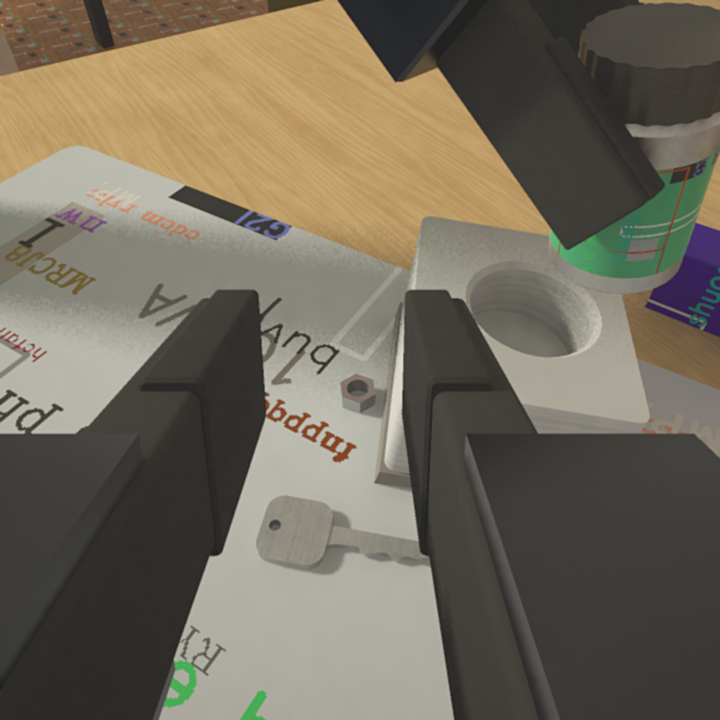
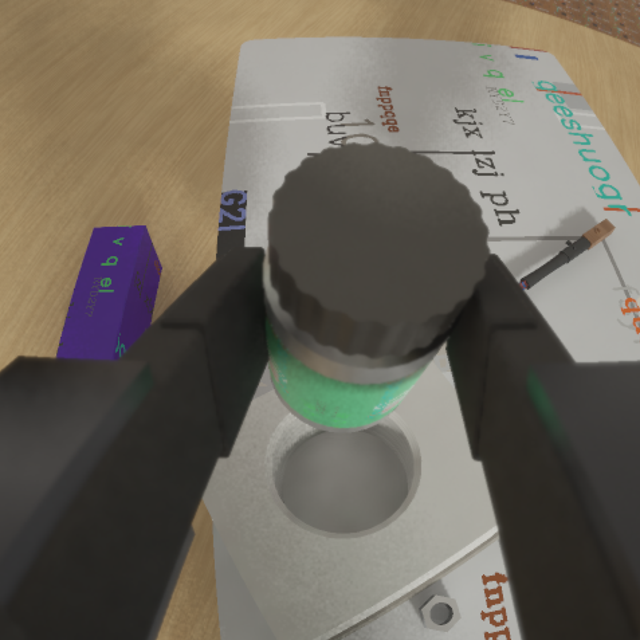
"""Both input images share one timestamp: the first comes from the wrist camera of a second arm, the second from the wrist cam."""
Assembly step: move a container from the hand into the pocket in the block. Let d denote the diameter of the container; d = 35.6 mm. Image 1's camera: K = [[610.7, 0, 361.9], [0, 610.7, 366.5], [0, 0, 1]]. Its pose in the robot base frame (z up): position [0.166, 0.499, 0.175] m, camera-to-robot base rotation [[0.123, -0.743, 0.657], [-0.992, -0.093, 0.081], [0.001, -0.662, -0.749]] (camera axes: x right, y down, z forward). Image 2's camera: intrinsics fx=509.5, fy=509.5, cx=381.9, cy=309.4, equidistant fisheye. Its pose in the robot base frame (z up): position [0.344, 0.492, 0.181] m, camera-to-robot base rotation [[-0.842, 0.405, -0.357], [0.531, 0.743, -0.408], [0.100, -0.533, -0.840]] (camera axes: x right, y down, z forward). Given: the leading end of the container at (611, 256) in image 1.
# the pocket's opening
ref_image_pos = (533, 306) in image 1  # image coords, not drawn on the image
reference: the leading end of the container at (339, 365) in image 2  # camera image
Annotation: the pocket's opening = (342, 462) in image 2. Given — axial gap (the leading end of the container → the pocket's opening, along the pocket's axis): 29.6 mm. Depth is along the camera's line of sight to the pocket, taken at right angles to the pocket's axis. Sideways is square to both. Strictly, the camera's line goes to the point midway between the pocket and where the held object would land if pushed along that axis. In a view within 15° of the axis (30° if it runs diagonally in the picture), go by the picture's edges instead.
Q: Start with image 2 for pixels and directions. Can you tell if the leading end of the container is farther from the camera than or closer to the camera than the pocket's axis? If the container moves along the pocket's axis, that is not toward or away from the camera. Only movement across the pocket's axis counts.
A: farther
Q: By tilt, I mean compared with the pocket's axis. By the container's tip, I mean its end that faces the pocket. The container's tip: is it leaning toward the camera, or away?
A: away
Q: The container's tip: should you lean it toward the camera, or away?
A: toward
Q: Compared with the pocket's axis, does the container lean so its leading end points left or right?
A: left
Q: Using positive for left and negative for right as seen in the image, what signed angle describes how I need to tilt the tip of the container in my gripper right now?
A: -7°
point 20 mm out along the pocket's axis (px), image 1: (554, 259)
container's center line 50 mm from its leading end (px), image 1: (653, 81)
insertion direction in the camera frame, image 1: [-0.11, 0.65, 0.75]
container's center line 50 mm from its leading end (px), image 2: (371, 259)
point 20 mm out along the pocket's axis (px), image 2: (340, 434)
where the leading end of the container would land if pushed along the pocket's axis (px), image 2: (342, 416)
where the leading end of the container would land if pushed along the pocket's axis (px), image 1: (573, 328)
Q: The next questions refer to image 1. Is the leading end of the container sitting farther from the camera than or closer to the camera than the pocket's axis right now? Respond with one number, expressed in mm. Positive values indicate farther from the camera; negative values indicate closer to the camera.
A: -2
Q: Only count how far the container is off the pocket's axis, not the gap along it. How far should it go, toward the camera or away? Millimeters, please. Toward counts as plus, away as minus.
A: -2 mm
